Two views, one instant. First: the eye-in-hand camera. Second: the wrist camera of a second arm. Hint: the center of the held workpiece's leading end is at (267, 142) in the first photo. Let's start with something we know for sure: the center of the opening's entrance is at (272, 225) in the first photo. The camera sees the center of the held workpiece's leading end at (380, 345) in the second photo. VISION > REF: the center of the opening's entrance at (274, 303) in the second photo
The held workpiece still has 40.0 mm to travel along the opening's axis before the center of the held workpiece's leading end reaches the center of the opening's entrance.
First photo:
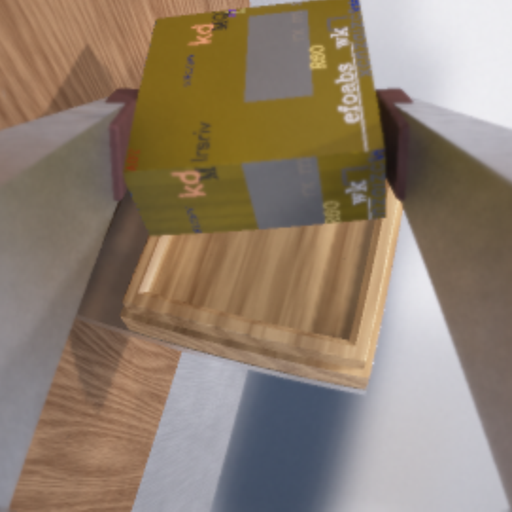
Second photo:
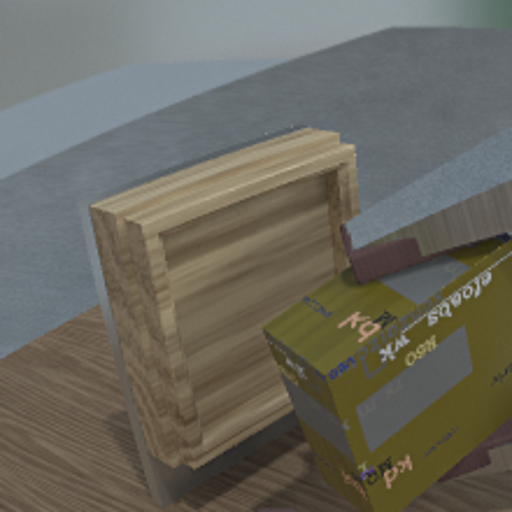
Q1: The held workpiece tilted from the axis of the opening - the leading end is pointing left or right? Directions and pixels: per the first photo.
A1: Right

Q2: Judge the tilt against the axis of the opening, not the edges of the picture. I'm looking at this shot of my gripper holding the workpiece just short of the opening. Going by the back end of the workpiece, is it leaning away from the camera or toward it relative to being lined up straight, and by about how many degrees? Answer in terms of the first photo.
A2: Away from the camera, 9.1°

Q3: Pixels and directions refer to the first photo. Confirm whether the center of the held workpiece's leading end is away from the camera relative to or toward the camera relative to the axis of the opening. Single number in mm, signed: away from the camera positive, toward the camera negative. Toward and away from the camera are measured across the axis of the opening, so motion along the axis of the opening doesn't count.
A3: 1.1

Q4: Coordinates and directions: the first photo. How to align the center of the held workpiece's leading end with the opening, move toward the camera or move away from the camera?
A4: Toward

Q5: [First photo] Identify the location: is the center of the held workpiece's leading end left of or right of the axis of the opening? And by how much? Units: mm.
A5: Right, 0.5 mm

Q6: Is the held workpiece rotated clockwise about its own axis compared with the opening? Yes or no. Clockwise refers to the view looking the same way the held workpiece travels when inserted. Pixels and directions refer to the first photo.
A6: No

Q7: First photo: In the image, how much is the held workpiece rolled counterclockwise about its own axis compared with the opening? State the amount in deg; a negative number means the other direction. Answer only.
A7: 15.4

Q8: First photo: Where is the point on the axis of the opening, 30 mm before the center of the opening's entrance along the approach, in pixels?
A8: (267, 169)

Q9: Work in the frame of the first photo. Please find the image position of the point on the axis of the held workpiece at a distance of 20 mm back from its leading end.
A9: (253, 79)

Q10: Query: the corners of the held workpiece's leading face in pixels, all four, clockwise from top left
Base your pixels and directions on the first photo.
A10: (175, 82), (363, 62), (386, 217), (150, 236)

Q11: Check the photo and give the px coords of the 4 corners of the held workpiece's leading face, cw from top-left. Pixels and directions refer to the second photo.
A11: (261, 327), (444, 202), (472, 361), (323, 480)

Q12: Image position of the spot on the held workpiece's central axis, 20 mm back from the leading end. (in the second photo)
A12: (438, 385)

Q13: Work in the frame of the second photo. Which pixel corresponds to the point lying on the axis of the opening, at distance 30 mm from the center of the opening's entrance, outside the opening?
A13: (354, 332)

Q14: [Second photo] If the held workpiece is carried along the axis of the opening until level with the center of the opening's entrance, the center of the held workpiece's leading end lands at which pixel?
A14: (270, 304)

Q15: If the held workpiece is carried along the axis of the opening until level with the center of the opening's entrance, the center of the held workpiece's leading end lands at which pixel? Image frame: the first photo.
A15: (274, 221)
